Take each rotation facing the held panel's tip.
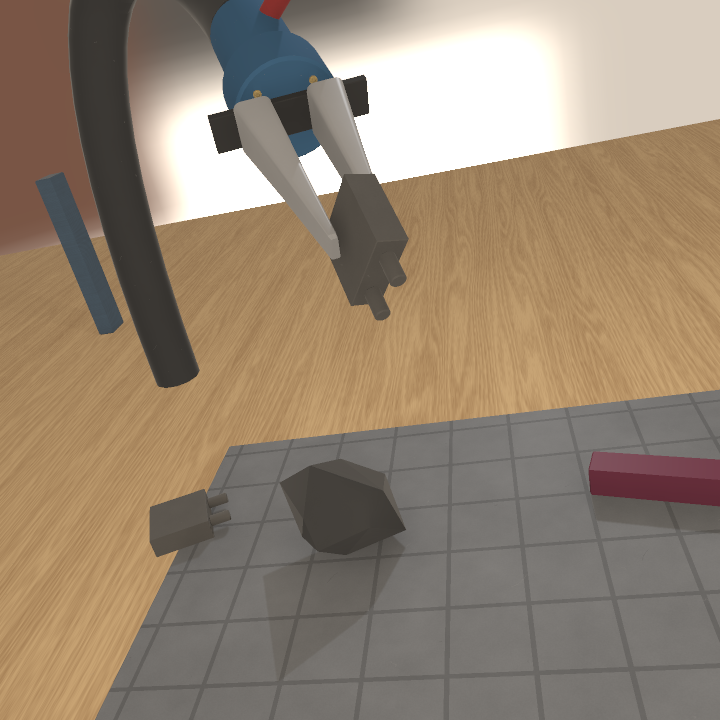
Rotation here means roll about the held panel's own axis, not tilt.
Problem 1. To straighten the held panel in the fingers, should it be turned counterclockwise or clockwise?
counterclockwise
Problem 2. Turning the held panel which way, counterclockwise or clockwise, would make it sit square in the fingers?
counterclockwise
